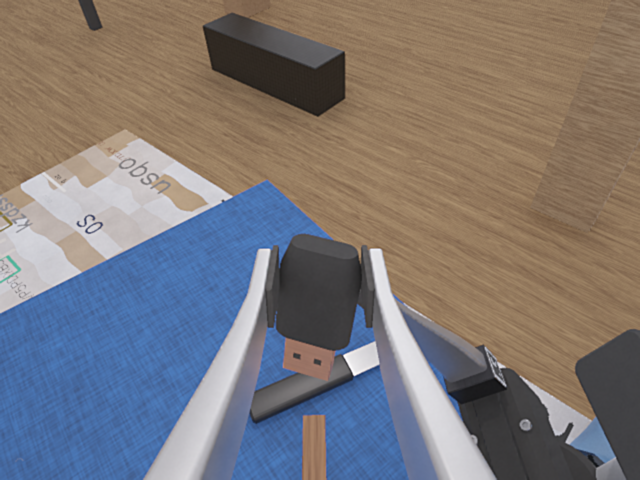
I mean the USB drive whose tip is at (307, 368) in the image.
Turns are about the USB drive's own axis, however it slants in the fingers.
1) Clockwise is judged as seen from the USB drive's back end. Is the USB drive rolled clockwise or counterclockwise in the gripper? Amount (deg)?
16° clockwise
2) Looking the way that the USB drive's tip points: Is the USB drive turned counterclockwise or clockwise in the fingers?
Clockwise
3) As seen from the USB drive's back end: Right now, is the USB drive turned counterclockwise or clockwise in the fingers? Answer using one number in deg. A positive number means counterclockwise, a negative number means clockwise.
-16
